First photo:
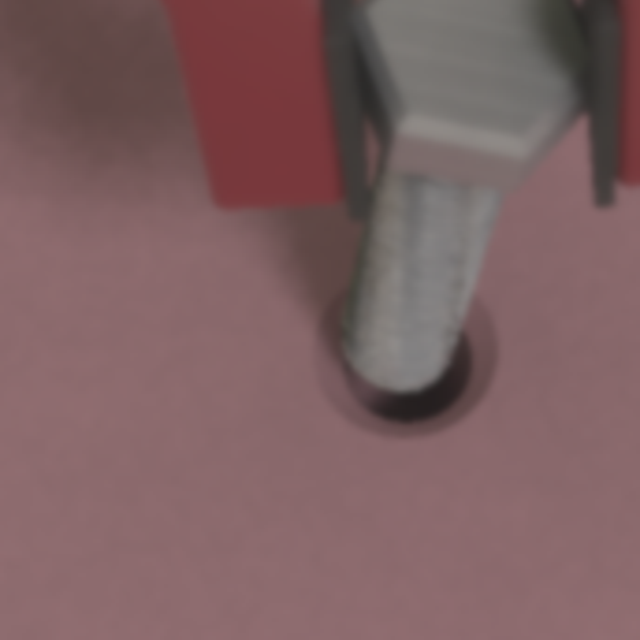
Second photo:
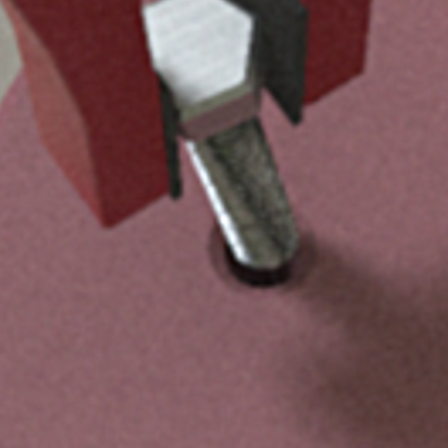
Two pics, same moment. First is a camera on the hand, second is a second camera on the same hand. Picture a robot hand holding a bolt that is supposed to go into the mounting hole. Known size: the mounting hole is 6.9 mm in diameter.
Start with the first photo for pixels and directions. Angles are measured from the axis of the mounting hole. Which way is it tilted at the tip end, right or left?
left
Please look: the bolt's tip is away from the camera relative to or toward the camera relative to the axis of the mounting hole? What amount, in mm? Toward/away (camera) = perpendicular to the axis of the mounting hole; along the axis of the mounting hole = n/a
Away, 0.1 mm
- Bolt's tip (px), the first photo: (397, 338)
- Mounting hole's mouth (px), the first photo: (405, 351)
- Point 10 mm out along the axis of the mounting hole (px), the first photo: (389, 268)
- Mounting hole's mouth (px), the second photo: (262, 246)
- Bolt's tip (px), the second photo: (266, 237)
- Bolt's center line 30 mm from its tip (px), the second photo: (203, 79)
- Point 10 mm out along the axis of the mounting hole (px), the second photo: (265, 196)
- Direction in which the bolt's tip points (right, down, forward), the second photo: [0.12, 0.19, 0.97]
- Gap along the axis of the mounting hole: 1.6 mm
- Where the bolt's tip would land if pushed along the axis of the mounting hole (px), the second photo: (265, 245)
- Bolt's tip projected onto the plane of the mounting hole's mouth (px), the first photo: (399, 350)
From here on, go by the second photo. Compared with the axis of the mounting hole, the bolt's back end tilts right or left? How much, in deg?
Left, 10.2 deg
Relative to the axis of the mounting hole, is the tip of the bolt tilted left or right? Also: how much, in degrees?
Right, 10.2 deg
